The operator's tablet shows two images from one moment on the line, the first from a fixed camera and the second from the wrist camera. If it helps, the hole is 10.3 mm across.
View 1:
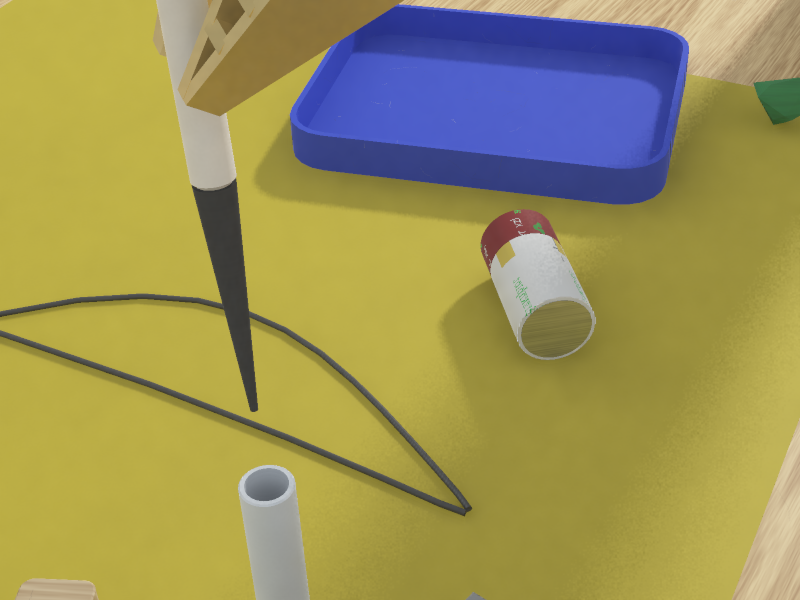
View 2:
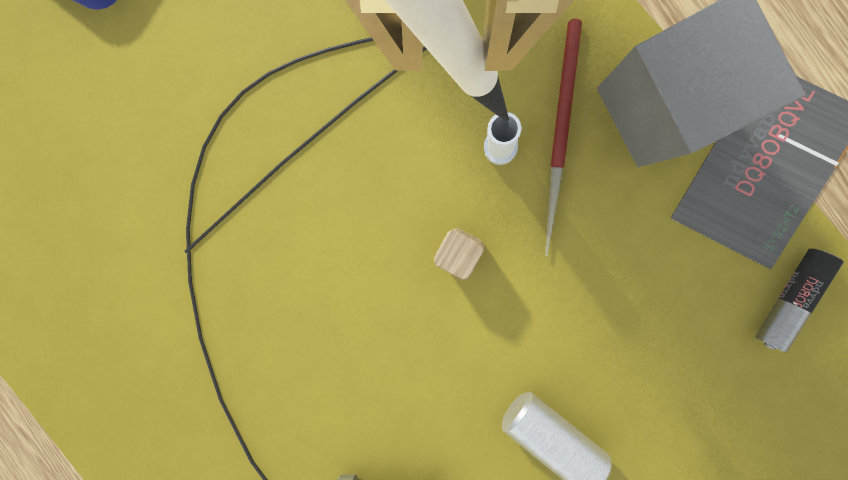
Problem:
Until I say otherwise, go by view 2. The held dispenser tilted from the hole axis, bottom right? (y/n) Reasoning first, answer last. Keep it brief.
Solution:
Bottom at x=506, y=118
50 mm back along its center line: x=481, y=82
If it were straight, that would be at x=513, y=82
The difference has a component of 31.8 px left
At about 4.19 px/mm, that's 31.8 / 4.19 = 7.6 mm
Its top leans asin(7.6 / 50) = 9° that way, so its bottom points right
So: yes
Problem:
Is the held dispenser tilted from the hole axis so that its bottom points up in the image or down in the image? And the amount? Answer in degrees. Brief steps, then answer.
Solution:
Bottom at x=506, y=118
50 mm back along its center line: x=481, y=82
If it were straight, that would be at x=513, y=82
The difference has a component of 1.5 px up in the image
At about 4.23 px/mm, that's 1.5 / 4.23 = 0.4 mm
Its top leans asin(0.4 / 50) = 0° that way
So: 0°
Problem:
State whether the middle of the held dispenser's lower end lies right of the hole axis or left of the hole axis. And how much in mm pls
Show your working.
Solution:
Bottom at x=506, y=118, hole at x=504, y=128
Gap along the axis ≈ 23.4 mm
Pushed straight in, it lands at x=504, y=129
Its miss has a component of 0.1 px left
Scale that way ≈ 2.61 px/mm
Offset = 0.1 / 2.61 = 0.0 mm
So: 0.0 mm
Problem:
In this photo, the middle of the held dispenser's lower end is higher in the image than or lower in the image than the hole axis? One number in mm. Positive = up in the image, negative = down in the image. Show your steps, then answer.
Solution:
Bottom at x=506, y=118, hole at x=504, y=128
Gap along the axis ≈ 23.4 mm
Pushed straight in, it lands at x=504, y=129
Its miss has a component of 0.9 px down in the image
Scale that way ≈ 2.61 px/mm
Offset = 0.9 / 2.61 = 0.3 mm
So: -0.3
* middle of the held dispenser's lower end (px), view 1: x=254, y=409
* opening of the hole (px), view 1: x=266, y=484
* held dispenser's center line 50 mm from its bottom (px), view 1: x=217, y=202
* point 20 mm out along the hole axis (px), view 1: x=257, y=420
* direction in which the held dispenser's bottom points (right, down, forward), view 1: [0.09, 0.86, 0.50]
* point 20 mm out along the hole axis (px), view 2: x=506, y=119
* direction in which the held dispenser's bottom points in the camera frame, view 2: [0.28, -0.06, 0.96]
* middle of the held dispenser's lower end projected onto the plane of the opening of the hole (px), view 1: x=265, y=484
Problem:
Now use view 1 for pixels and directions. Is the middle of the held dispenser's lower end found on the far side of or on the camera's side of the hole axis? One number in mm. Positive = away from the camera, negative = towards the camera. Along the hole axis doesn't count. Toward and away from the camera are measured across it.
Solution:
0.0
